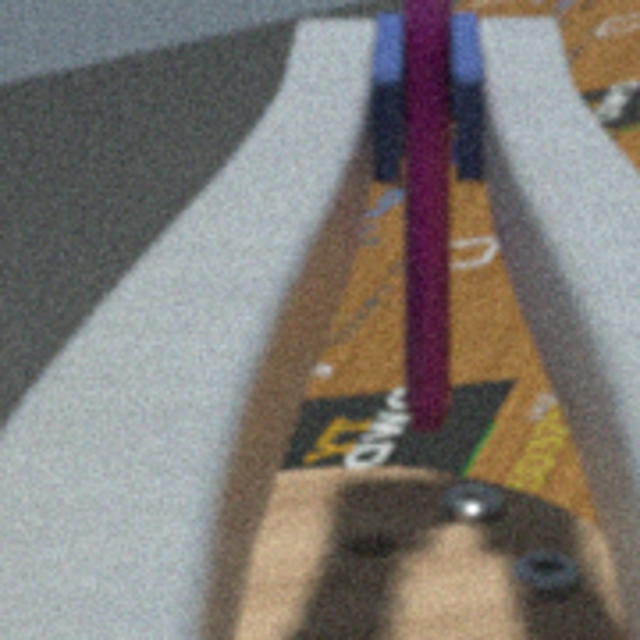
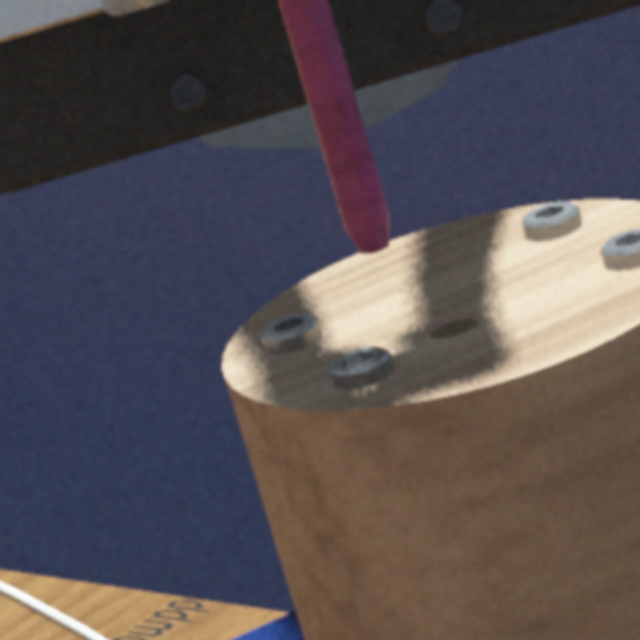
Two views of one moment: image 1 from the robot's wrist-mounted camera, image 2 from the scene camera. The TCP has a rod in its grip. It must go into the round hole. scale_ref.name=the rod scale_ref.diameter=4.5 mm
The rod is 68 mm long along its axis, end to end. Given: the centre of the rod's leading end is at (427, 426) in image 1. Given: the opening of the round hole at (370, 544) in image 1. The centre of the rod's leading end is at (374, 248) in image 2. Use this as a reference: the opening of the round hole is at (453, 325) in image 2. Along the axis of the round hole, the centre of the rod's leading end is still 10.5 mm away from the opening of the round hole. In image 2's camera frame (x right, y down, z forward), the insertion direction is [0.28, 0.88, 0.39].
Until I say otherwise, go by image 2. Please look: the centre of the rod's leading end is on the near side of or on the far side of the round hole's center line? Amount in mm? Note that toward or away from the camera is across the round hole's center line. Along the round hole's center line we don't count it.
near side, 1.9 mm

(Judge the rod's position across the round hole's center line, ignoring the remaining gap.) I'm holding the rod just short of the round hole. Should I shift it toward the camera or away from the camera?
I should shift it away from the camera.
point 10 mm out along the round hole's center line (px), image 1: (369, 439)
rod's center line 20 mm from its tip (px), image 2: (317, 51)
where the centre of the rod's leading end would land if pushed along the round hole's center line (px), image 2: (402, 347)
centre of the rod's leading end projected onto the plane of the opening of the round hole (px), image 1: (428, 535)
